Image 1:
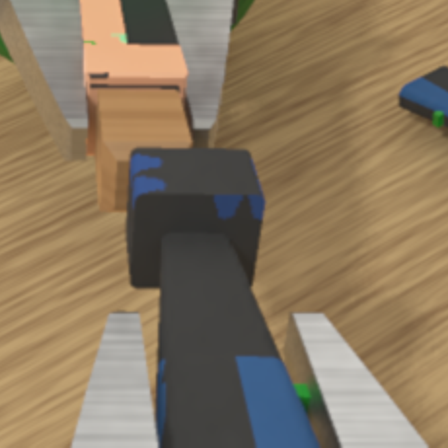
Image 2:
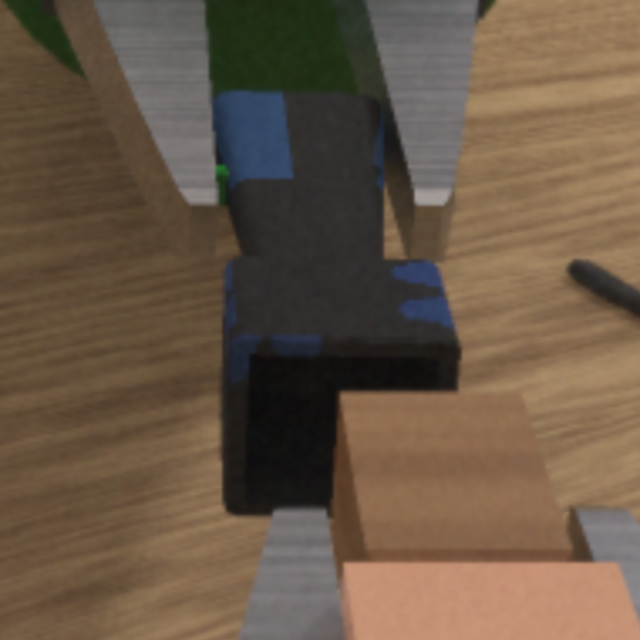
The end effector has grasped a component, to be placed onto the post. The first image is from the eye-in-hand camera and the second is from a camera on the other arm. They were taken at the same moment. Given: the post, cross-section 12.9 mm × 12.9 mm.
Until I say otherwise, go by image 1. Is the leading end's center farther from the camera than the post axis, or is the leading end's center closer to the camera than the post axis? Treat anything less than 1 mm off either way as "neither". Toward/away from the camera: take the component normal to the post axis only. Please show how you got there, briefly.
Image 1: leading end at (186, 194), post at (146, 186)
Image 2: leading end at (339, 432), post at (419, 442)
Let g be the gap along the axis, d the offset away from image 1's camera, and s the offset to the right in image 1
s ≈ 5.5 mm
In image 1 it looks 1.9 mm out along the axis: 0.63 g + 0.78 d - 0.03 s = 1.9
In image 2 it looks 1.7 mm out along the axis: 0.7 g - 0.63 d + 0.32 s = 1.7
Solving: g = 1.3 mm, d = 1.6 mm
Final answer: farther
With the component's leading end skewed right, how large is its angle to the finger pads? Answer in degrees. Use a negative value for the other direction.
1
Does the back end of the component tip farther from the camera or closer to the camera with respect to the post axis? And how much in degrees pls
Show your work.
If it were straight, the component would be seen about 40° from end-on
It's seen about 42° from end-on
Its back end leans 42 - 40 = 2° farther from the camera, so its leading end points closer to the camera
Final answer: farther, 2°
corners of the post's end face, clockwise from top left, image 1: (117, 160), (178, 161), (174, 210), (114, 210)
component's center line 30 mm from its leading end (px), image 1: (220, 374)
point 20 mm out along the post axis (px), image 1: (163, 289)
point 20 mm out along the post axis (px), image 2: (379, 270)
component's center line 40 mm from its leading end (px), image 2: (298, 150)
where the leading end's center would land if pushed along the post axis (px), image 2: (341, 445)
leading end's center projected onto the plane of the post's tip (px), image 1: (184, 188)
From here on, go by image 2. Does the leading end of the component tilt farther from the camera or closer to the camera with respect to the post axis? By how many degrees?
closer, 2°
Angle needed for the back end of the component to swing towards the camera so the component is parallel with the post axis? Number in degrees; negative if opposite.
2
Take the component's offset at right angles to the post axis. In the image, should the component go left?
No
